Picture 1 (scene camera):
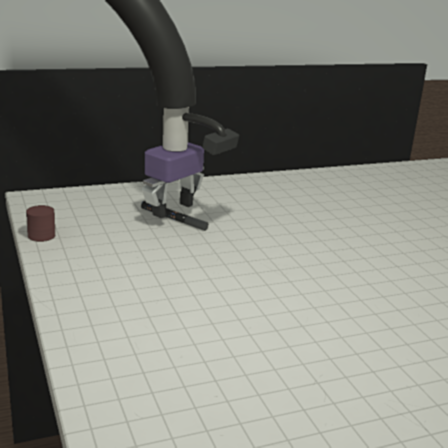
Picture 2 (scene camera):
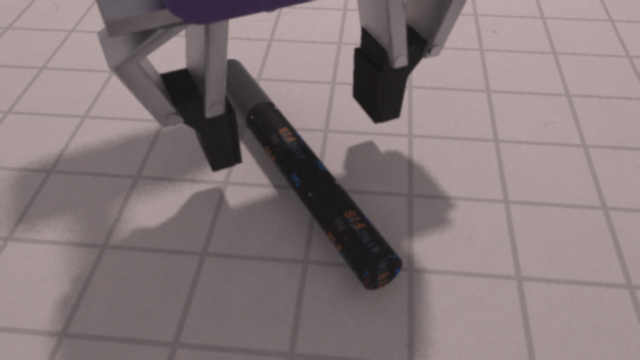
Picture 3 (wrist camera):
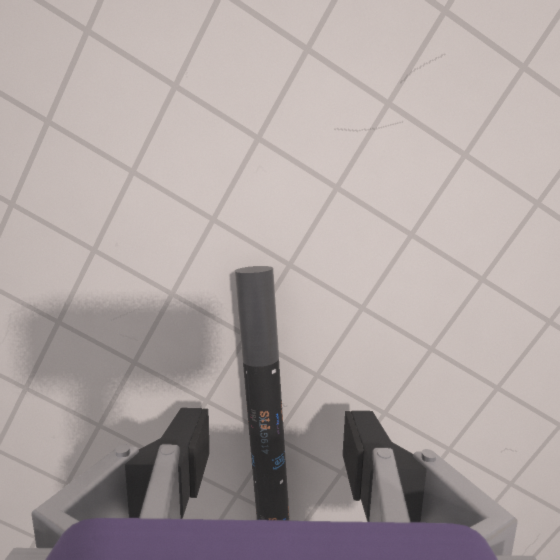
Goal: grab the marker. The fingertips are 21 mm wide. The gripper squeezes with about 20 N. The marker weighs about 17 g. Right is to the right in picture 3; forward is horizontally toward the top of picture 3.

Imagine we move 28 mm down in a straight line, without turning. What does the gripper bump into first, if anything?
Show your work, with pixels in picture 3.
Path of the gripper's tip: (276, 431) to (277, 397)
Height above the table: 20 mm to -8 mm
After 20 mm, a finger hits the table at (341, 387).
Answer: The table
